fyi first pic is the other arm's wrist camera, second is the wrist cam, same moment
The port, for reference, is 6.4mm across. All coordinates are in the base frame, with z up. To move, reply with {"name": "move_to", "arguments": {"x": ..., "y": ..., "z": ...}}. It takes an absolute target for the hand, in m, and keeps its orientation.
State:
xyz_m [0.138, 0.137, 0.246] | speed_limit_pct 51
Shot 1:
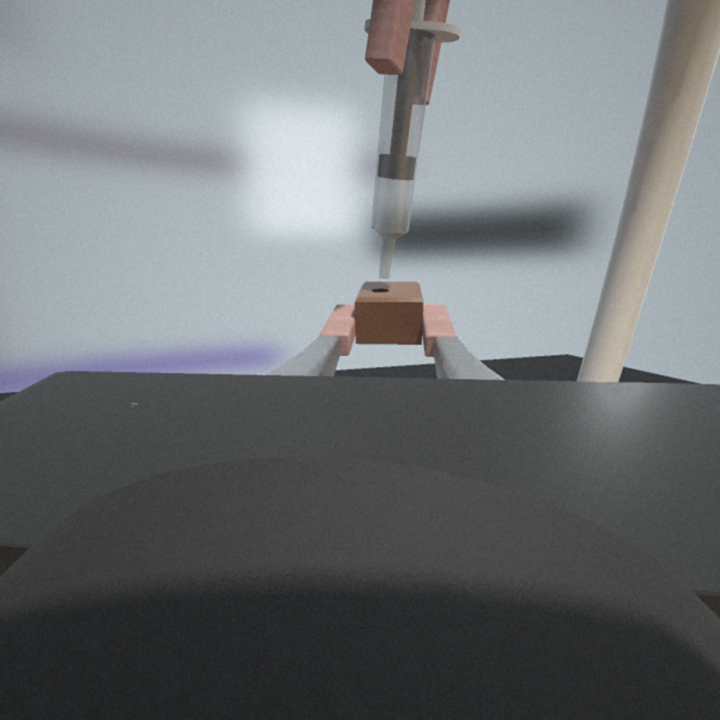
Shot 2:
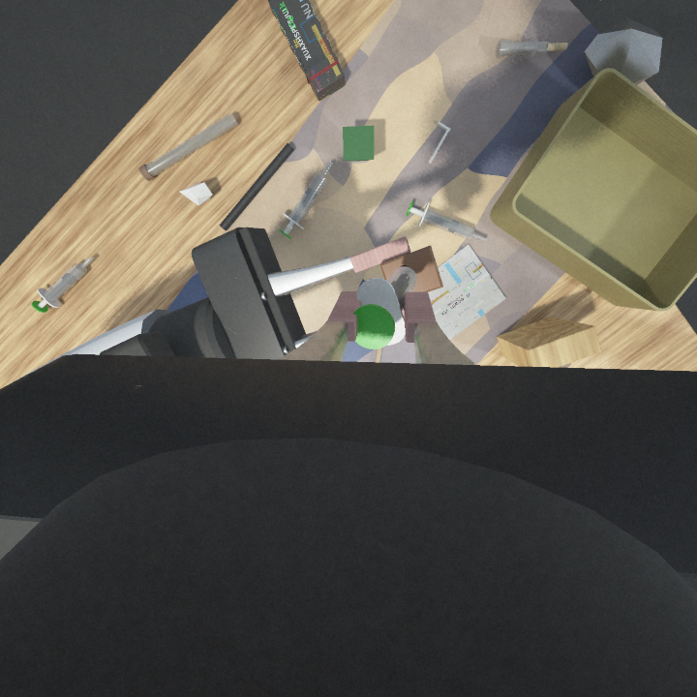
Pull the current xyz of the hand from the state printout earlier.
[0.138, 0.137, 0.246]
